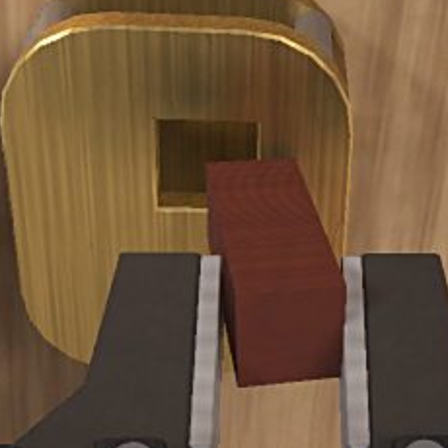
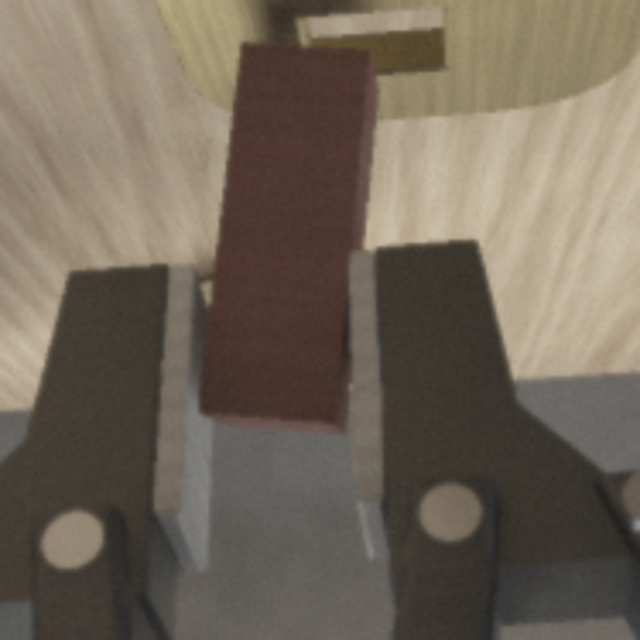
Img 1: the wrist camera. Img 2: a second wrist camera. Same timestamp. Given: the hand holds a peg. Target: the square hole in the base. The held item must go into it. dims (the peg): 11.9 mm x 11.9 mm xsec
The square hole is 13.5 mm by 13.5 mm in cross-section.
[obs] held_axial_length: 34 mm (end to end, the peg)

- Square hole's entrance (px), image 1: (206, 167)
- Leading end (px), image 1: (251, 200)
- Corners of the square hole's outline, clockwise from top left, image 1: (154, 121), (257, 124), (256, 211), (157, 208)
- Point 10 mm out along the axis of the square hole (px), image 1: (201, 206)
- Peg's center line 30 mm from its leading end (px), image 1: (286, 319)
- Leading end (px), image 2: (312, 66)
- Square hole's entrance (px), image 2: (376, 45)
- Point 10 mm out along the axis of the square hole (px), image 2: (383, 141)
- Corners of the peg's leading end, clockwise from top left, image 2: (240, 41), (370, 49), (379, 90), (260, 82)
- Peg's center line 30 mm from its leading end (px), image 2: (279, 383)
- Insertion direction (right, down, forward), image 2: [-0.07, -0.94, 0.34]
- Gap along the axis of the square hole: 3.1 mm
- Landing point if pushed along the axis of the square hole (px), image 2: (311, 36)
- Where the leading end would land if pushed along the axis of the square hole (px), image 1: (251, 188)
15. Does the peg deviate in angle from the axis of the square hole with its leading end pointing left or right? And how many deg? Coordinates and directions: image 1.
Left, 9 degrees
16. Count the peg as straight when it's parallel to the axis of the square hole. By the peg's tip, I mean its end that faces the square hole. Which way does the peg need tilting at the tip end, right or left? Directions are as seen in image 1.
Right
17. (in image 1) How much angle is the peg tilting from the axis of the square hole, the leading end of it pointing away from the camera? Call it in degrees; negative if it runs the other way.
6
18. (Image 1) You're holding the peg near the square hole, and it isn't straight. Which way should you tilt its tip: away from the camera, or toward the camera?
toward
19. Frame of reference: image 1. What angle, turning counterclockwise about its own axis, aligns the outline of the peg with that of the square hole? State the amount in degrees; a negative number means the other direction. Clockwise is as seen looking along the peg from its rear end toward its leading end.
-1
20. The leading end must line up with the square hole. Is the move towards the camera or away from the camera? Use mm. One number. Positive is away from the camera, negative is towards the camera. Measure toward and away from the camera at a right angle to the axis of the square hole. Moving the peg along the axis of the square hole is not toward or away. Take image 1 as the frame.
-2.7
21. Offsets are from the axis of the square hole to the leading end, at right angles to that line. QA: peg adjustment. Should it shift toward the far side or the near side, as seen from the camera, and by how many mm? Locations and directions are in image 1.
Near side, 2.7 mm
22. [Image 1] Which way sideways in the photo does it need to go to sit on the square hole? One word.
left
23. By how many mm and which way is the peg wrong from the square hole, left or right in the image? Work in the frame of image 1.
6.3 mm right
